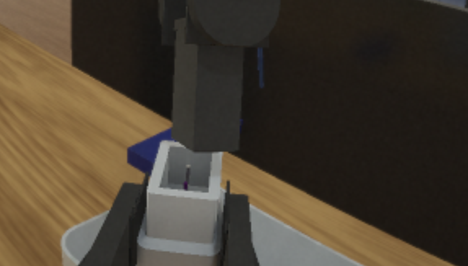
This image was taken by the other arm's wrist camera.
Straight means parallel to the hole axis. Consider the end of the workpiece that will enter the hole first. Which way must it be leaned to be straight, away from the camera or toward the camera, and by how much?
Away from the camera, 20°

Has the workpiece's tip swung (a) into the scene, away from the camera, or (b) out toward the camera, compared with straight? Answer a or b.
b

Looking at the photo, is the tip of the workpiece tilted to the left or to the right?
To the right.

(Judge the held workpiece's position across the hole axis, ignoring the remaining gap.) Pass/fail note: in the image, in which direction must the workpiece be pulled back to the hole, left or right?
Left
